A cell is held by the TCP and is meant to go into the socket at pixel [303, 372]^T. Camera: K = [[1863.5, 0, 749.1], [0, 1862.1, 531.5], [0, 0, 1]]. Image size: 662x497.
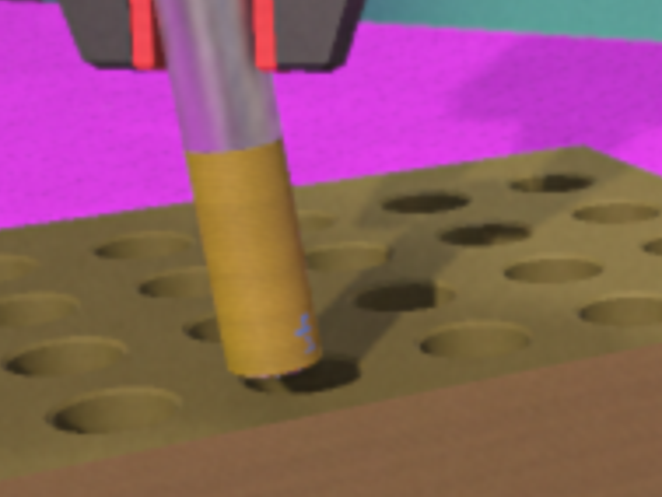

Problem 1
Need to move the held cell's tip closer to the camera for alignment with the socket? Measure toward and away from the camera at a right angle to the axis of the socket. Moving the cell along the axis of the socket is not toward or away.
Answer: no
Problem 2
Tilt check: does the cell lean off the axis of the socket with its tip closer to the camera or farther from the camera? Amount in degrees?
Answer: 1° closer
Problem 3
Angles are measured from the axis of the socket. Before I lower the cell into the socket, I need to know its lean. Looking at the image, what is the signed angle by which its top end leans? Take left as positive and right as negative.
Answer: 4°
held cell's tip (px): (275, 363)
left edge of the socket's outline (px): (244, 377)
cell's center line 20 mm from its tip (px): (242, 187)
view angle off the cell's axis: 73°
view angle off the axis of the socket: 71°
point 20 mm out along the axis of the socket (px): (284, 204)
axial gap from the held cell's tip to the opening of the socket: 3.9 mm
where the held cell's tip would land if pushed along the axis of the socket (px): (279, 395)
